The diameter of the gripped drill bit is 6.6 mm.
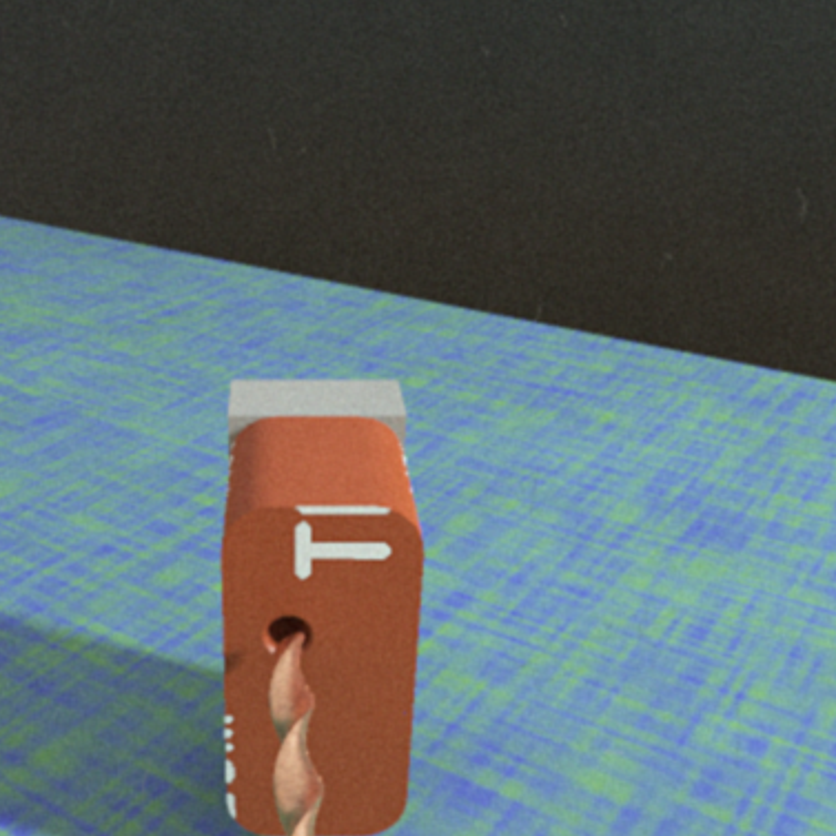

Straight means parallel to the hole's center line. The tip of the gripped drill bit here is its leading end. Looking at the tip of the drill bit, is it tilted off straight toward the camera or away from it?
Toward
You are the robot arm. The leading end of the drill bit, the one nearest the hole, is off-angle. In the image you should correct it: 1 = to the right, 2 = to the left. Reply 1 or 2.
1
